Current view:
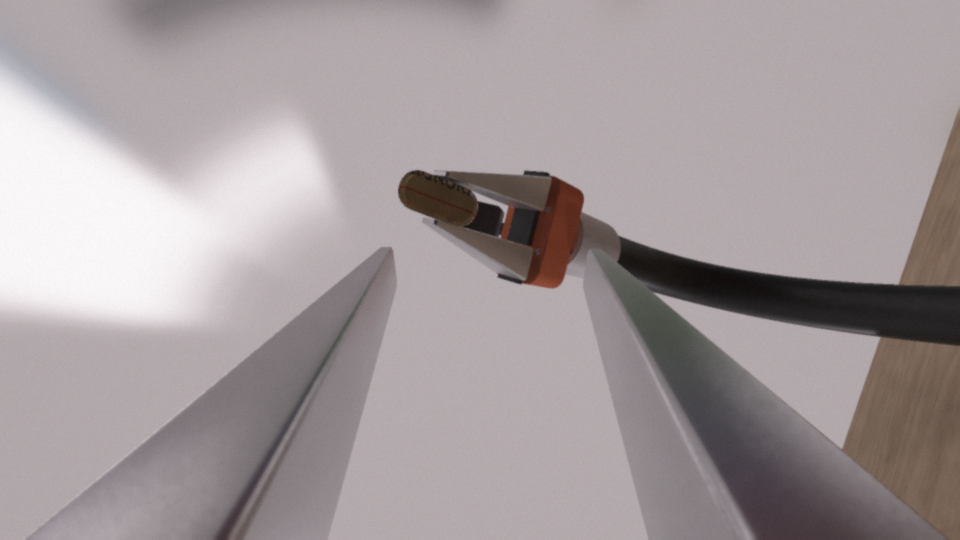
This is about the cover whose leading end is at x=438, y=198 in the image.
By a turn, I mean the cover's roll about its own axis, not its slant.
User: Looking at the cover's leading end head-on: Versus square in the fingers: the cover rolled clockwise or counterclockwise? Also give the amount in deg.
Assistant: 7° clockwise
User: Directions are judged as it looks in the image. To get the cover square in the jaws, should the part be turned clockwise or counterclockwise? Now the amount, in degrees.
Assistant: 7° counterclockwise
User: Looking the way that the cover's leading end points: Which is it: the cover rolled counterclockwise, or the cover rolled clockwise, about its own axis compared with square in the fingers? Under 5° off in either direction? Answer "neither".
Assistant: counterclockwise
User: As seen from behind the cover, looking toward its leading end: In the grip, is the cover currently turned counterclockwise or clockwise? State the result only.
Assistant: counterclockwise
